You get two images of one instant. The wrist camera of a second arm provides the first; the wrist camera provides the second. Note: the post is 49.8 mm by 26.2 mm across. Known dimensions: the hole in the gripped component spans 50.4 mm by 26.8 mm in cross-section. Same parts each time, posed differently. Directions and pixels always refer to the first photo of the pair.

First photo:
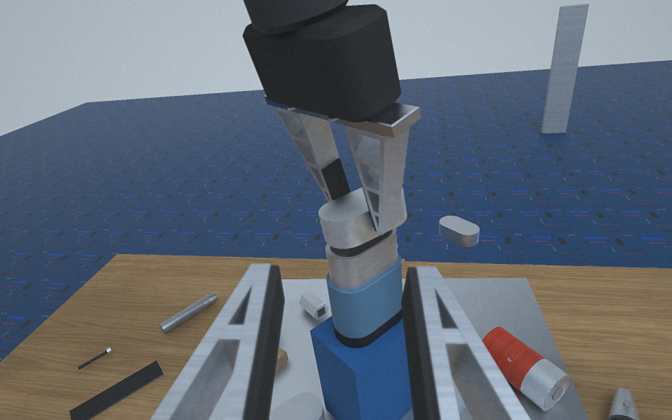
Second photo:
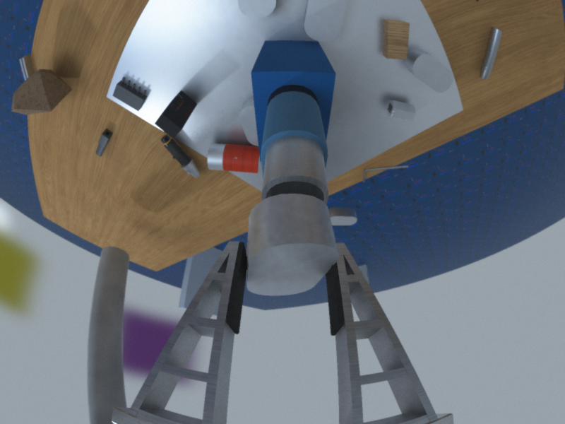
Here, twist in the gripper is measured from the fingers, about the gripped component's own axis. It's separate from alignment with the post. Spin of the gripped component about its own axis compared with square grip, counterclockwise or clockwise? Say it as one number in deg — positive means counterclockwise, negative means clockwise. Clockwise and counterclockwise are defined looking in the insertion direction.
-10
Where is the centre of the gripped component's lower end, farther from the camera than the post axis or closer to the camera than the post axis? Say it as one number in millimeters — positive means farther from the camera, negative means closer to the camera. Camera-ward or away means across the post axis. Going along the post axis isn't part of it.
-2.8
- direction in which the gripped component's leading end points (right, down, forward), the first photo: [0.21, 0.87, 0.45]

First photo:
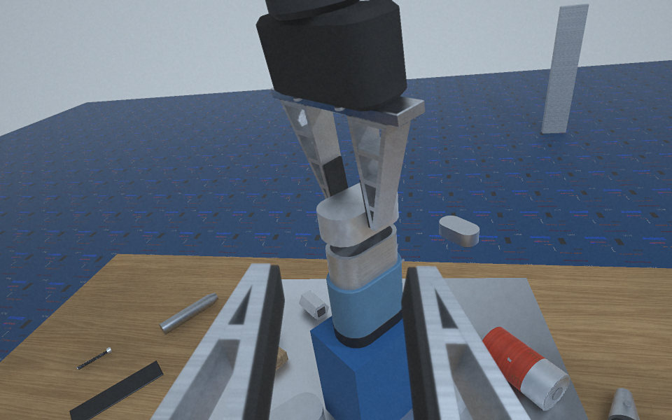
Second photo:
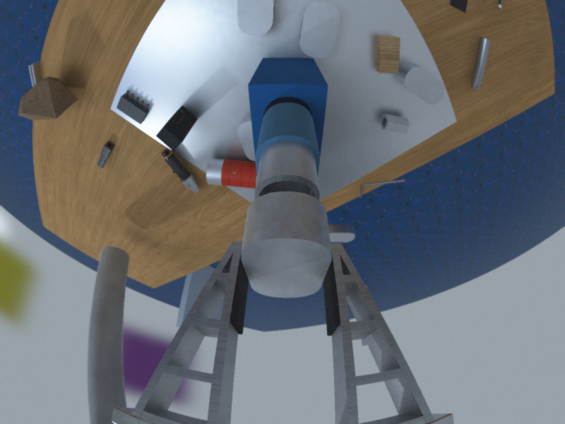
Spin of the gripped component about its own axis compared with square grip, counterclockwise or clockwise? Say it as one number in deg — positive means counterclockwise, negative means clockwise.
0
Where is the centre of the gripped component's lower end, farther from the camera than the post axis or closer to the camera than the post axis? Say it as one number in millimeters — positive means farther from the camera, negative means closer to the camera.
0.0
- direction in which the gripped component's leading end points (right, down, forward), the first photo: [0.11, 0.86, 0.49]

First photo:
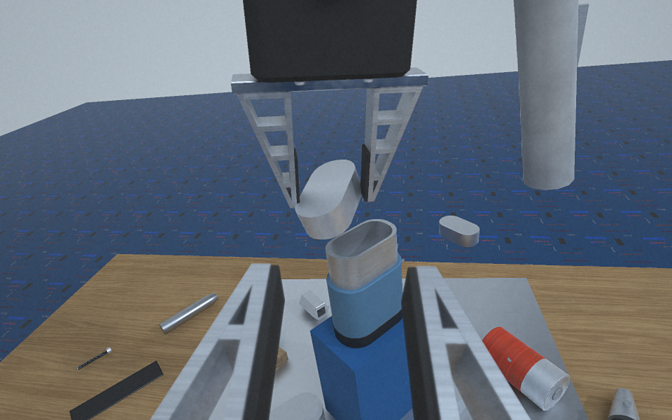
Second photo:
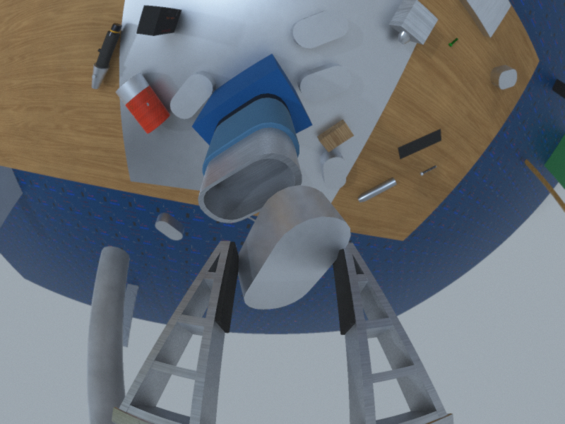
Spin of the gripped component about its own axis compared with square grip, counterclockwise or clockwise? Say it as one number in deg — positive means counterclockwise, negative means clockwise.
-28
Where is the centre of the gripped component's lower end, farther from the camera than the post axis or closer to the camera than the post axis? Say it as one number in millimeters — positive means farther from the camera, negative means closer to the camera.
9.6
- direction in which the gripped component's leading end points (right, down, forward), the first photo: [0.32, 0.73, 0.60]

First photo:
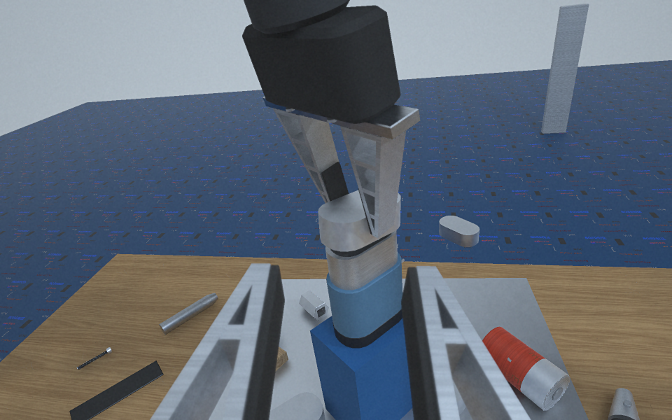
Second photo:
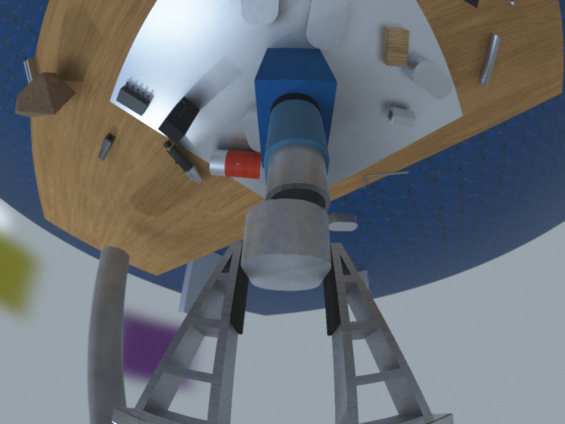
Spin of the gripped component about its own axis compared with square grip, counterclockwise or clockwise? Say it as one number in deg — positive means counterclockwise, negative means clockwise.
0
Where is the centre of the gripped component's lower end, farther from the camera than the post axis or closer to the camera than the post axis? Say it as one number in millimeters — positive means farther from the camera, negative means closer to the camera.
-5.2
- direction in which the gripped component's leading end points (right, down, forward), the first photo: [0.05, 0.89, 0.46]

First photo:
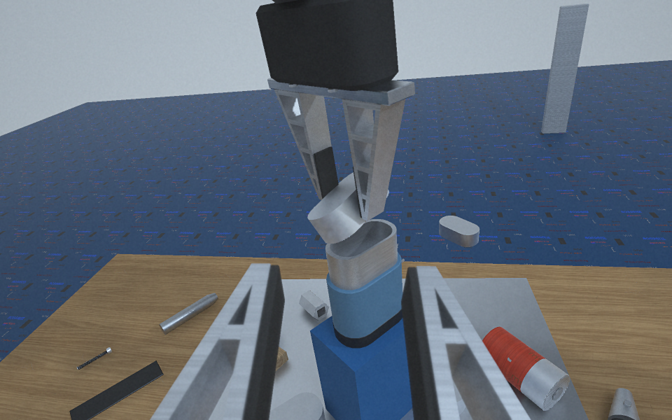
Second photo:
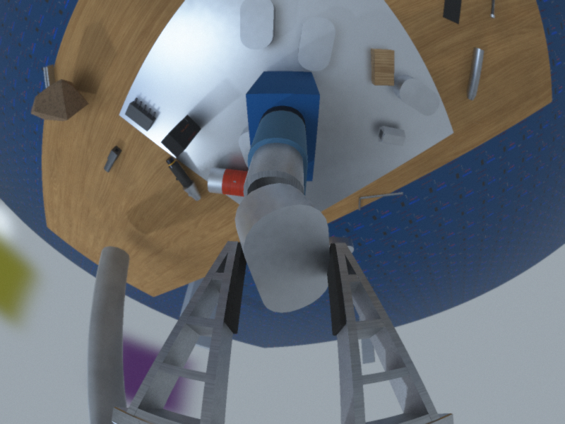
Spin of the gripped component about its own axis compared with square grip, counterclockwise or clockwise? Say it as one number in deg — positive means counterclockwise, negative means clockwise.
10
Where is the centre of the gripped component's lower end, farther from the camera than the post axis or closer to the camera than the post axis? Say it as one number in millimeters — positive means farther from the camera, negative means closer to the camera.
2.6
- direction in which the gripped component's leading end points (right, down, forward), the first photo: [0.54, 0.78, 0.31]

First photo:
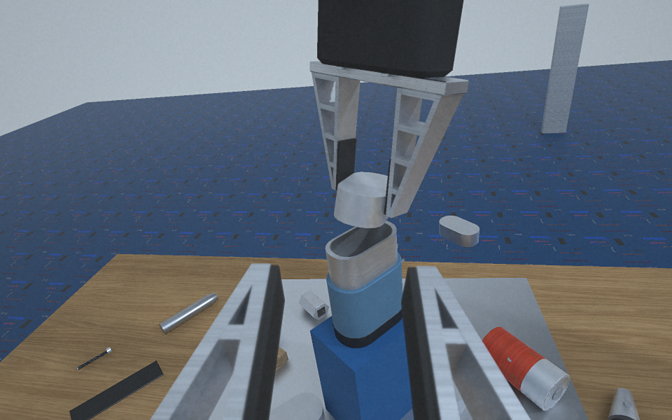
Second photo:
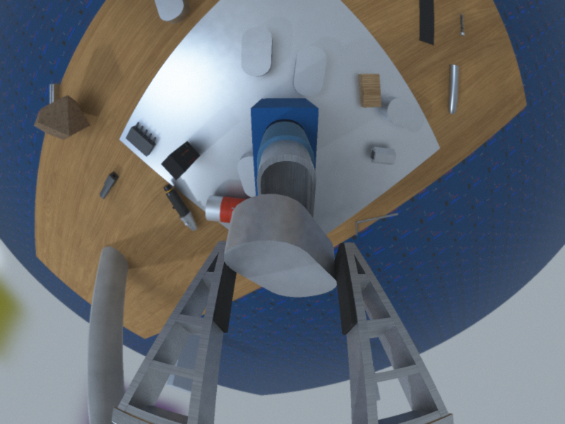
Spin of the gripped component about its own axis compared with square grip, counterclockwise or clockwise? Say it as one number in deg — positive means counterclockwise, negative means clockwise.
31
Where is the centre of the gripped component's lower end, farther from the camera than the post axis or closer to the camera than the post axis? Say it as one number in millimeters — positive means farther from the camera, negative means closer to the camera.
3.0
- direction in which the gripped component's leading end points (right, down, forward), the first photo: [-0.13, 0.93, 0.35]
